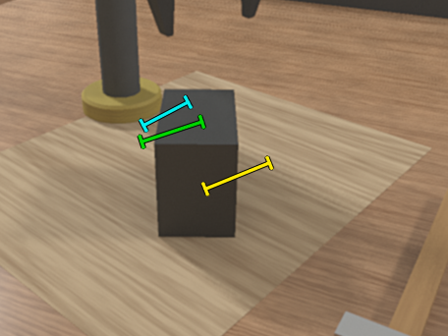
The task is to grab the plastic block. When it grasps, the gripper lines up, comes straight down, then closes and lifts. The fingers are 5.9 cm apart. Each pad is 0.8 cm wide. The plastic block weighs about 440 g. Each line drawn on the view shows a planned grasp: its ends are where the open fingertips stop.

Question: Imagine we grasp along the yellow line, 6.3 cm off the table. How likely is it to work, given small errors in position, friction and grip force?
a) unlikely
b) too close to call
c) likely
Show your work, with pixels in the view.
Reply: Open fingertips: [205, 189] and [269, 162]
Way in: clear.
Between the pads: nothing. They close 0.4 cm to the side of it.
Answer: a
